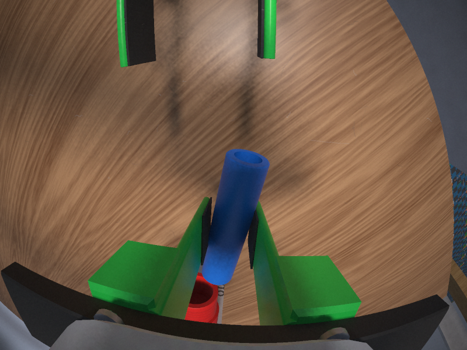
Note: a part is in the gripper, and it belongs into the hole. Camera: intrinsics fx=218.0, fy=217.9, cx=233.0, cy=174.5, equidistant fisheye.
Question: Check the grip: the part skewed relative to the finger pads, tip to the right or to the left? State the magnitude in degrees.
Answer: Left, 8 degrees
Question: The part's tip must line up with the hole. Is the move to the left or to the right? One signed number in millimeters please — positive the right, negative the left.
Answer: -12.0
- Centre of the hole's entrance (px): [195, 289]
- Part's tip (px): [217, 272]
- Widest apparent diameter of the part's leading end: 31 px
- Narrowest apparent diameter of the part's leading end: 23 px
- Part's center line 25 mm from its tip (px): [225, 241]
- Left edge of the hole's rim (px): [177, 287]
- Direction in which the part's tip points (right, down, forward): [-0.21, 0.88, 0.43]
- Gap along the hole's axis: 19.3 mm
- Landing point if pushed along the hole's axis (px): [215, 291]
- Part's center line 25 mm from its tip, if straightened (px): [220, 240]
